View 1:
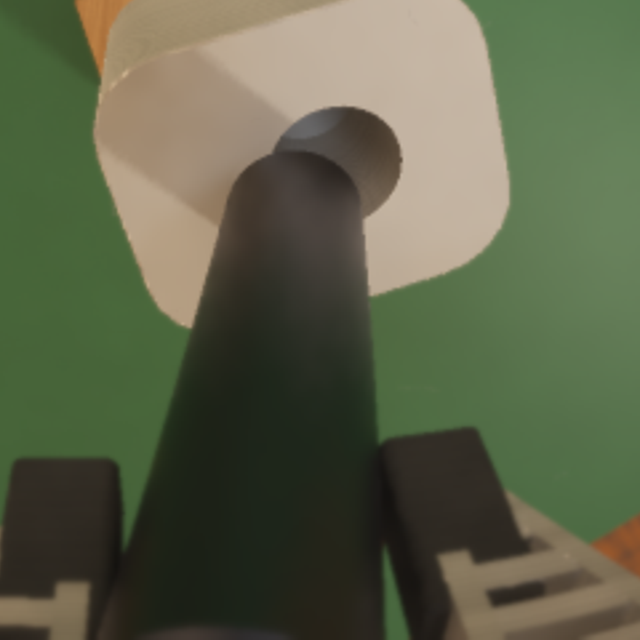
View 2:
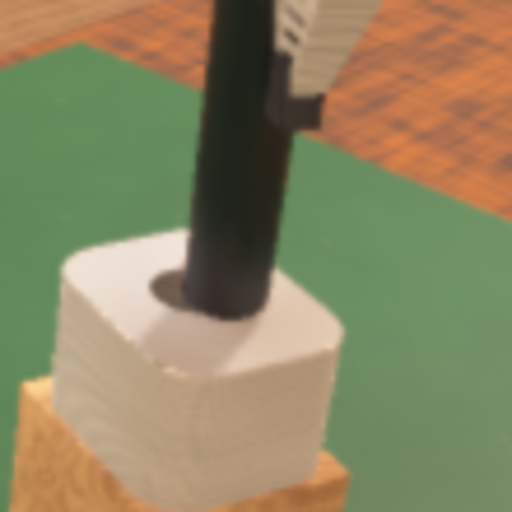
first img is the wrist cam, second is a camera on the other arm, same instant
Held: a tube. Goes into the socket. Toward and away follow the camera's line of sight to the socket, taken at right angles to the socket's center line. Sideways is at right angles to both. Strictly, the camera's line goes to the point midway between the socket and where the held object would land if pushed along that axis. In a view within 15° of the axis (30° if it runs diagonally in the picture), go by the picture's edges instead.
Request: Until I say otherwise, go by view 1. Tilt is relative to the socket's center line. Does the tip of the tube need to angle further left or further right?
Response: Further left
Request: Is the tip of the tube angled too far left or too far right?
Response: Too far right
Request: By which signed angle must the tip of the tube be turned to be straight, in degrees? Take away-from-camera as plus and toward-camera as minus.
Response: -8.7°
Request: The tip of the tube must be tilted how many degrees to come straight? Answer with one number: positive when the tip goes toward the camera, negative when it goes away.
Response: +8.7°
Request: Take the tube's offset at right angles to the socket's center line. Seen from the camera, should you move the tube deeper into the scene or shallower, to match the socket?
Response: Shallower
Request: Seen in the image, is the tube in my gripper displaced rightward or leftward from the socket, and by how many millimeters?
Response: Leftward, 7 mm
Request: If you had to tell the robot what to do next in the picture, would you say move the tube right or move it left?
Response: I'd say move it right.
